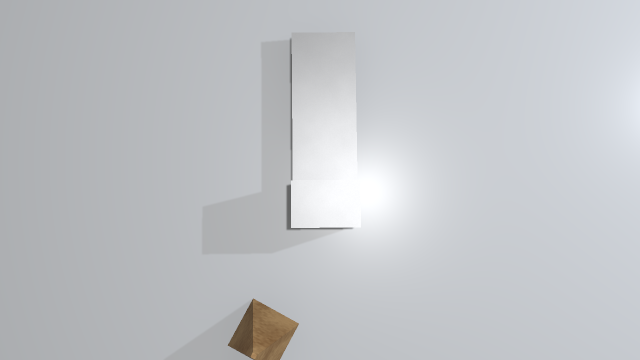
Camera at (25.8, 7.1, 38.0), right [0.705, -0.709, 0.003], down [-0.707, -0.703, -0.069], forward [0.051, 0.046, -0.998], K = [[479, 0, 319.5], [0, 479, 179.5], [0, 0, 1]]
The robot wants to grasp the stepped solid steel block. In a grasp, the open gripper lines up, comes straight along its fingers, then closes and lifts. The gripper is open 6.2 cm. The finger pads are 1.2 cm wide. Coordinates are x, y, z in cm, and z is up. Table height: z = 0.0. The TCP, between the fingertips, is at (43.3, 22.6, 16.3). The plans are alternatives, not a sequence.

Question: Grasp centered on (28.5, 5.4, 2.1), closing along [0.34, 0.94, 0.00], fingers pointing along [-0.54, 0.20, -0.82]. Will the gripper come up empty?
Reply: Yes.

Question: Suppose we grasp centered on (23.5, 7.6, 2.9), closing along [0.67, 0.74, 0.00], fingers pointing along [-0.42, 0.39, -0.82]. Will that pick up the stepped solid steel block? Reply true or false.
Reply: false
